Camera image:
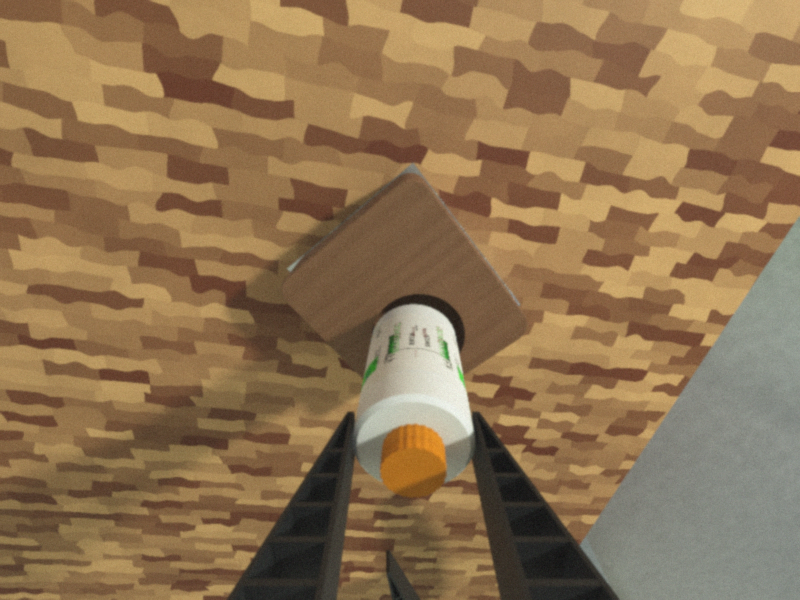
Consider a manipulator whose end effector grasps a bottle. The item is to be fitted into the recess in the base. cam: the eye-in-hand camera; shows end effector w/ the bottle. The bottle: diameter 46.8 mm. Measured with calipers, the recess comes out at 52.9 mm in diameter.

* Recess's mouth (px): (418, 337)
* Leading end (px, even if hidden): (413, 341)
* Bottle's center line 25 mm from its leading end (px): (413, 365)
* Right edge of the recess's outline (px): (465, 333)
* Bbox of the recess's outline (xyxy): [371, 293, 465, 376]
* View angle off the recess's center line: 28°
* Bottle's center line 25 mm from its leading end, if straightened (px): (415, 364)
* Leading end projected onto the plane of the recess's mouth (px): (413, 338)
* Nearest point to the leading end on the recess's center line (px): (418, 339)
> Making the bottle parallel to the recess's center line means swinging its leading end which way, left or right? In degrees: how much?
2° left
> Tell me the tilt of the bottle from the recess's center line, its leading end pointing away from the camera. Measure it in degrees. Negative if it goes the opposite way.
-1
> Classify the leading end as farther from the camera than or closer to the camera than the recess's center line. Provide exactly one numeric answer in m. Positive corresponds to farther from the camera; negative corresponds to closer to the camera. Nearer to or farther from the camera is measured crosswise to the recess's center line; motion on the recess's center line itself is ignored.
+0.001
